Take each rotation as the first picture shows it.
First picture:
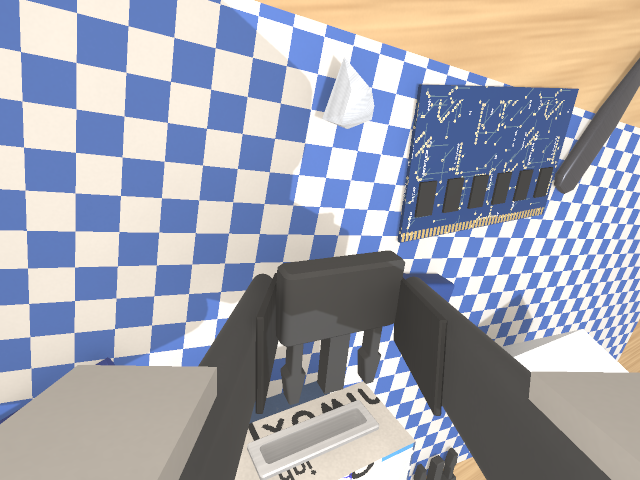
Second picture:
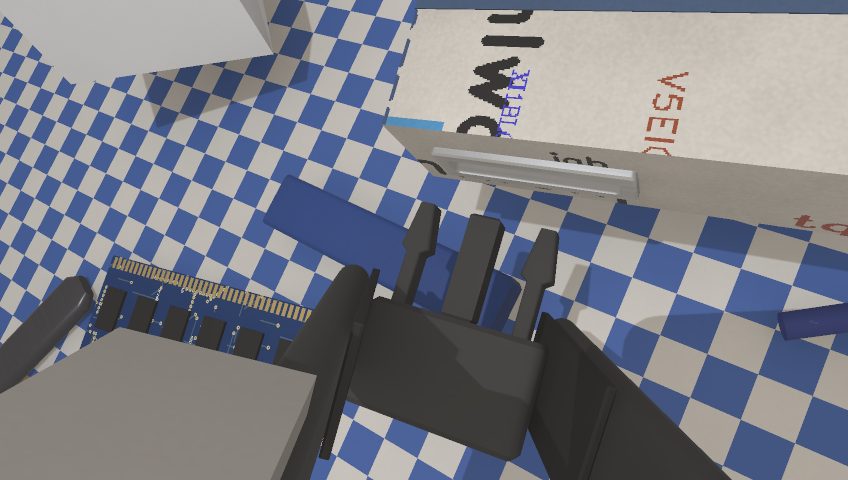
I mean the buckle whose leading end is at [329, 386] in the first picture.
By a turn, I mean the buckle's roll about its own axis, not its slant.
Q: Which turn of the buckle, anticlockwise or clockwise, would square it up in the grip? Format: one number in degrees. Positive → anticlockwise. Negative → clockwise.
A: -24
